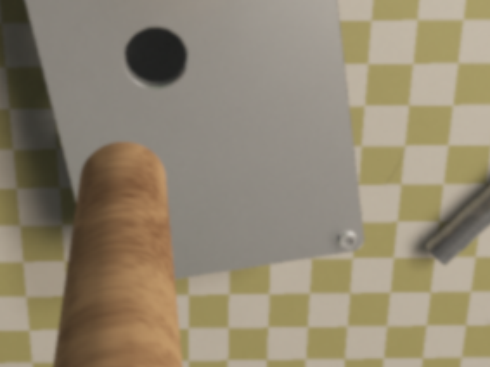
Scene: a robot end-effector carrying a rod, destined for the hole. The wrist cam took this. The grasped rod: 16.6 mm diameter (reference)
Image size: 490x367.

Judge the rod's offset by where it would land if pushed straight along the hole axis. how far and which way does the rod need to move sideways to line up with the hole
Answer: 3.9 mm right
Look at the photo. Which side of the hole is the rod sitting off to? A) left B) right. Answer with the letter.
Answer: A
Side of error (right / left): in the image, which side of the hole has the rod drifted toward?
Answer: Left
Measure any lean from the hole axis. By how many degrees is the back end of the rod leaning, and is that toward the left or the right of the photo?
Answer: 3°, toward the right.
